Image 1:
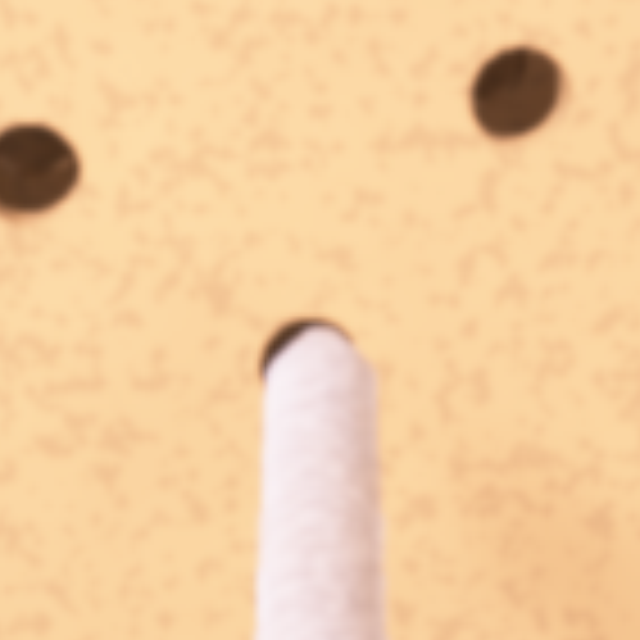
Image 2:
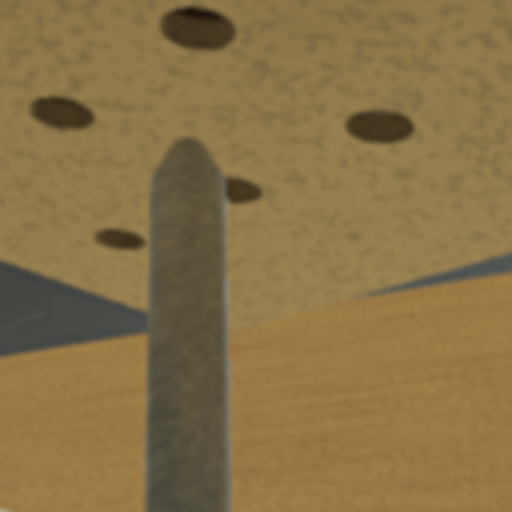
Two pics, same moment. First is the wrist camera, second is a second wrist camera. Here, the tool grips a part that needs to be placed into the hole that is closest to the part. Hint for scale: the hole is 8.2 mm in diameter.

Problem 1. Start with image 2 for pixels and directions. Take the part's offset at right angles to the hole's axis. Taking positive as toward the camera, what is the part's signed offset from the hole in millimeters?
-5 mm
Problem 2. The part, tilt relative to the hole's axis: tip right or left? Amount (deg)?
left, 5.5 deg
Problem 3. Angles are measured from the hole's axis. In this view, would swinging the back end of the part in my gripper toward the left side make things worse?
No
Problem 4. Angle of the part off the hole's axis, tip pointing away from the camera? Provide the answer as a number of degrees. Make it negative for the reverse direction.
+15.9
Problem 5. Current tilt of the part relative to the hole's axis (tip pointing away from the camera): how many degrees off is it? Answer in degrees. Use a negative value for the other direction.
+15.9
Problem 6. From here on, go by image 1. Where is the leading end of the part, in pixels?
[322, 349]
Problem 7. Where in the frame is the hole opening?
[309, 365]
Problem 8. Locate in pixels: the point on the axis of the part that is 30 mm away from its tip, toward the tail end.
[322, 615]
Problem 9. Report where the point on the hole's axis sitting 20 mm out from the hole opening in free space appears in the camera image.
[340, 454]
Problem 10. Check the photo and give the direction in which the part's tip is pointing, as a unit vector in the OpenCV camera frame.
[0.00, -0.65, 0.76]
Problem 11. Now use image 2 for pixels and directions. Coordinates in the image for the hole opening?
[197, 29]
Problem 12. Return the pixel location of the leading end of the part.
[188, 149]
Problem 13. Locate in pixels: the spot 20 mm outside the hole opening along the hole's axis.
[174, 206]
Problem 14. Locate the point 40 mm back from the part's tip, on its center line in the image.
[188, 485]
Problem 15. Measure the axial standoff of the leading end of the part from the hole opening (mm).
11 mm
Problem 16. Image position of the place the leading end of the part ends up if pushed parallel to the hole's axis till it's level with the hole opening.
[200, 55]
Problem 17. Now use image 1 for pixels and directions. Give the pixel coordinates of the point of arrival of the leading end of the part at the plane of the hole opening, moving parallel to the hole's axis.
[305, 306]
